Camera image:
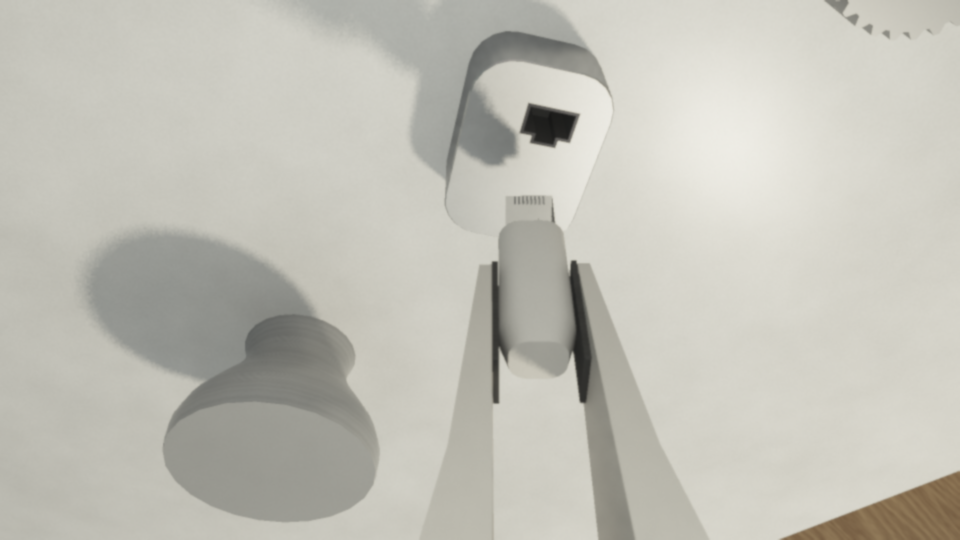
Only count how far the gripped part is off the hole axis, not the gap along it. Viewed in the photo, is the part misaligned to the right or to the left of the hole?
Left
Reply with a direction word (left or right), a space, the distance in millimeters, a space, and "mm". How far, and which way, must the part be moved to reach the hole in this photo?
right 8.4 mm
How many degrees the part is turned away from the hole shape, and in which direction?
14° counterclockwise
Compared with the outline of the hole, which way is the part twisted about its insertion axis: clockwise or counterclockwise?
It's twisted counterclockwise.
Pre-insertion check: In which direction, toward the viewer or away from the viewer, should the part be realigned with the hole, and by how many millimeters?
Toward the viewer, 13.9 mm
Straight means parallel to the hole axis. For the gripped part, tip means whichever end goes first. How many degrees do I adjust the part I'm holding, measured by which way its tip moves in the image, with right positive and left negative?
-2°
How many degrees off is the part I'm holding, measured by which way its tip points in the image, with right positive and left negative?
2°
